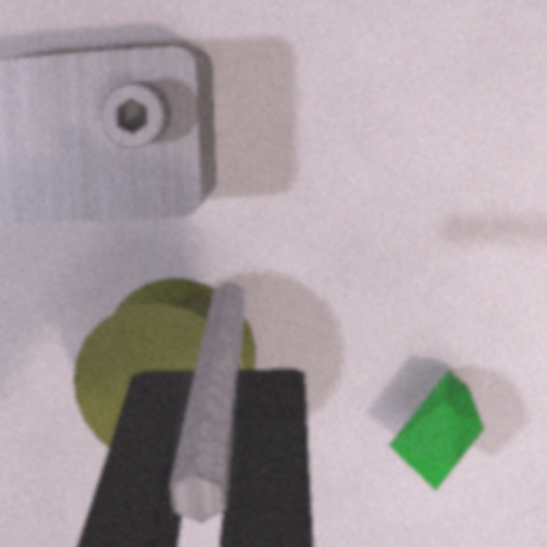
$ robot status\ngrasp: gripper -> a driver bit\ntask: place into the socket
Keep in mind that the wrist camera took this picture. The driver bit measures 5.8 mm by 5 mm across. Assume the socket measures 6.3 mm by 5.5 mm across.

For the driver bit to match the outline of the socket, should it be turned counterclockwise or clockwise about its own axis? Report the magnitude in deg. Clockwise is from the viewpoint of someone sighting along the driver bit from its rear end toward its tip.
Clockwise, 1°

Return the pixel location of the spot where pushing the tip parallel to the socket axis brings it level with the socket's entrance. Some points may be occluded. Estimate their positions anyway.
[243, 267]

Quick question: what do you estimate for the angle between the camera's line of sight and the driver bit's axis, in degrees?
17°

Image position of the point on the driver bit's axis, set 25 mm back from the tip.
[221, 348]

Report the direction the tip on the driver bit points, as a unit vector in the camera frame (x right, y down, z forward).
[-0.04, -0.36, 0.93]

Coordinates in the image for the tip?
[230, 296]

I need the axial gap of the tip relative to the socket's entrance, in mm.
19 mm

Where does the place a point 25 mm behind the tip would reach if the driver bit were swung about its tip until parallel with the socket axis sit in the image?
[206, 348]

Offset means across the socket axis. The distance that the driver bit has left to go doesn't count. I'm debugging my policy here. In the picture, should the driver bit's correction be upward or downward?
Upward

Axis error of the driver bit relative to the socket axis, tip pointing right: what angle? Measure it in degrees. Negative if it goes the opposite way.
-5

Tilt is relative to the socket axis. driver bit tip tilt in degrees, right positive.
-5

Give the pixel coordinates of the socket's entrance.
[131, 116]
